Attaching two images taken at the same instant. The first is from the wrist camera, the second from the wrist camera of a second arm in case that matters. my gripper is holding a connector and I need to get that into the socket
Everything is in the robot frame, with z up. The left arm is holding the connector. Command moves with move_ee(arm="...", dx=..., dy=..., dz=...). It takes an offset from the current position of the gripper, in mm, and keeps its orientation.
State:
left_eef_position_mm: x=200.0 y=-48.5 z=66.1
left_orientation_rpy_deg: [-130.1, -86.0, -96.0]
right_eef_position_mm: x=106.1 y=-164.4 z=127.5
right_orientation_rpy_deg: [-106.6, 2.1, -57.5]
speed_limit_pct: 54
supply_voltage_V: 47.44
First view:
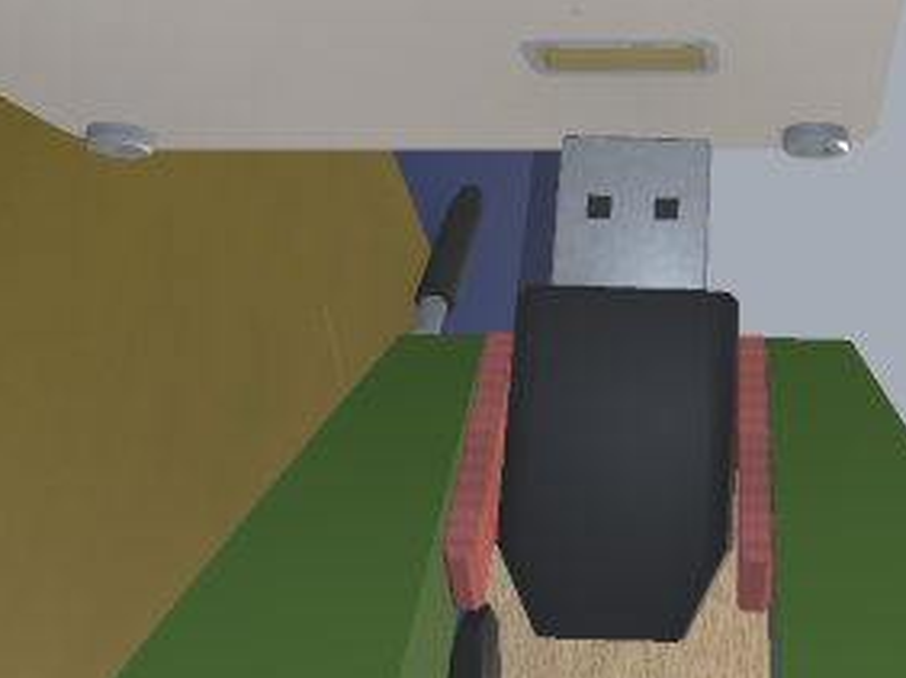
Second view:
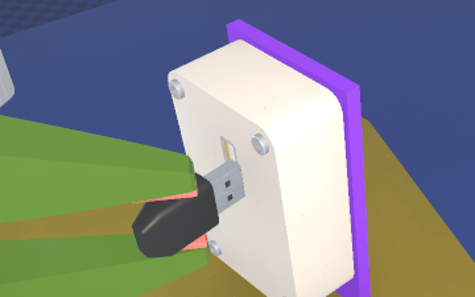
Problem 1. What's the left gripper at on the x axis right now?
200.0
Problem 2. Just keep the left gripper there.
move_ee(arm="left", dx=0.0, dy=0.0, dz=0.0)
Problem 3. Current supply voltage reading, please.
47.44 V
